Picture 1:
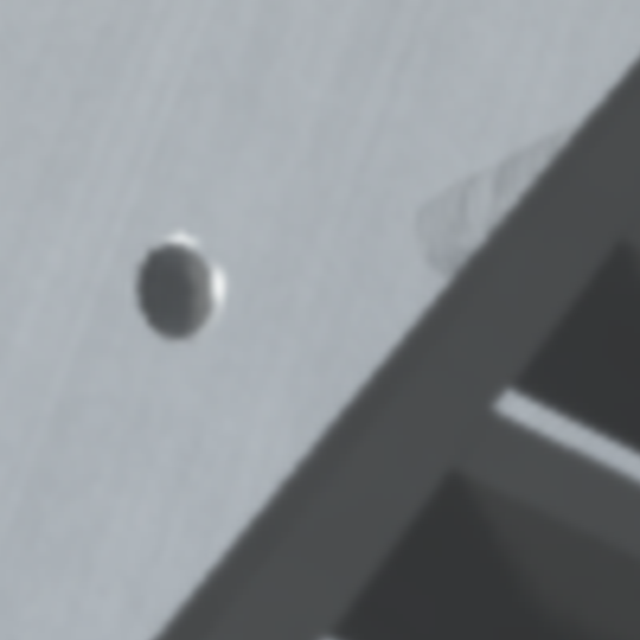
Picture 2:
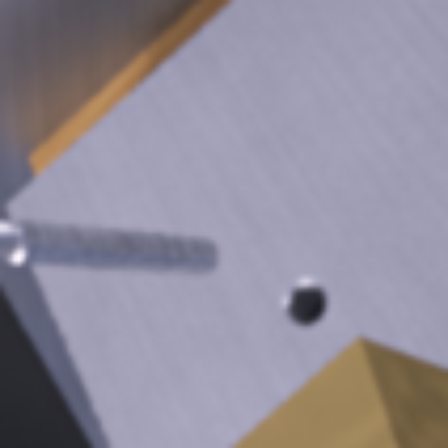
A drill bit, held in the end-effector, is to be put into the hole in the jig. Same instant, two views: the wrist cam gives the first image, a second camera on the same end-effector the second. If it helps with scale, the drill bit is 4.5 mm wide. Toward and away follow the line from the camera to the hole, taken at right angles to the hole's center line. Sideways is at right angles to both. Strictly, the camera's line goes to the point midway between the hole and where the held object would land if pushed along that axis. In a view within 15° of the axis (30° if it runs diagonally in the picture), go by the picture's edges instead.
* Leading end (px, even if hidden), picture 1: (452, 238)
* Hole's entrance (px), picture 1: (180, 290)
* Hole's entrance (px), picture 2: (305, 303)
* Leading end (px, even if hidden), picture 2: (206, 257)
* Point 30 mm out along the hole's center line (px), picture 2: (170, 245)
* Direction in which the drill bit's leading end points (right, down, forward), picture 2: [0.84, 0.06, 0.53]
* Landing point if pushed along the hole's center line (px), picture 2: (302, 299)
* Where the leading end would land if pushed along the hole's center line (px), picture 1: (185, 277)
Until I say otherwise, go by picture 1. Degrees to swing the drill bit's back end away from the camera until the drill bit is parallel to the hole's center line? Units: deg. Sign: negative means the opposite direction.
13
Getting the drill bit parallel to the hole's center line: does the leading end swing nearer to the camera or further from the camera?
Nearer
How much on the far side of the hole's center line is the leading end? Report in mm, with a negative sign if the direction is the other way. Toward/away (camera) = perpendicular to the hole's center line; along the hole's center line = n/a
0.4
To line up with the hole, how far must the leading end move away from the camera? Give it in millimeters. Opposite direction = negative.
-0.4
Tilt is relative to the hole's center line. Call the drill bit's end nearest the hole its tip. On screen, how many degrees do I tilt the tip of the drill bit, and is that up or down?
8°, up
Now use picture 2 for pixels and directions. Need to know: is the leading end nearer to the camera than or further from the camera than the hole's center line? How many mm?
0.7 mm further
